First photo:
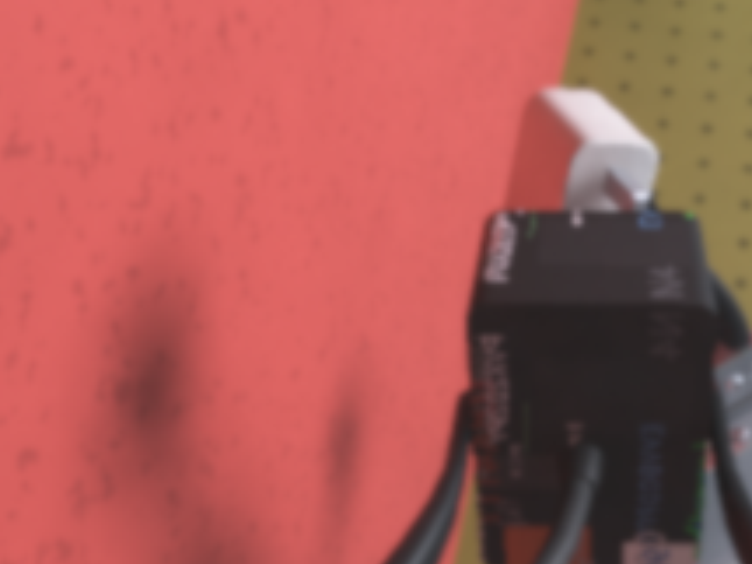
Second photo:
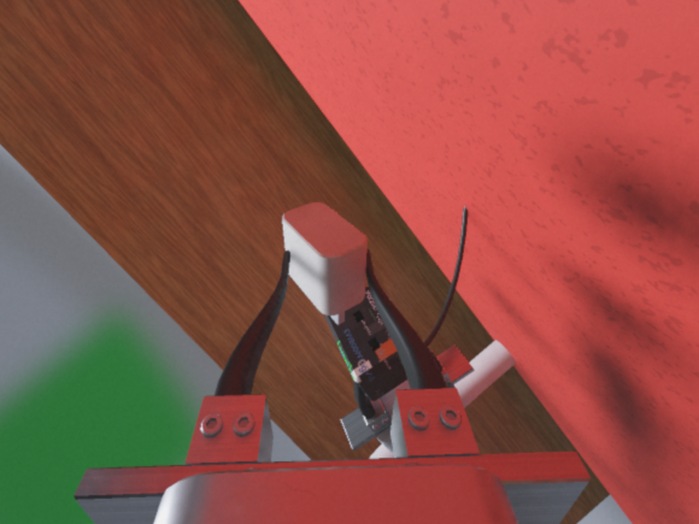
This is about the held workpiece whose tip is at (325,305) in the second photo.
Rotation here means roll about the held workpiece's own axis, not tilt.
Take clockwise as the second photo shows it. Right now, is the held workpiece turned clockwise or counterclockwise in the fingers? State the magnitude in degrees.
32 deg counterclockwise
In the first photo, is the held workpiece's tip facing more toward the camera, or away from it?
toward
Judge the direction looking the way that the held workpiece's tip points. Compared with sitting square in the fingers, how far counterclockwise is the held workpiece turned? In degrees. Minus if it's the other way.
32
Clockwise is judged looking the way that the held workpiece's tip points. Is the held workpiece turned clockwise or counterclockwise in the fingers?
counterclockwise
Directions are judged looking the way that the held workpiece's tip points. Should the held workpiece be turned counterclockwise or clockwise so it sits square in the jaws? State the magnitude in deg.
32 deg clockwise
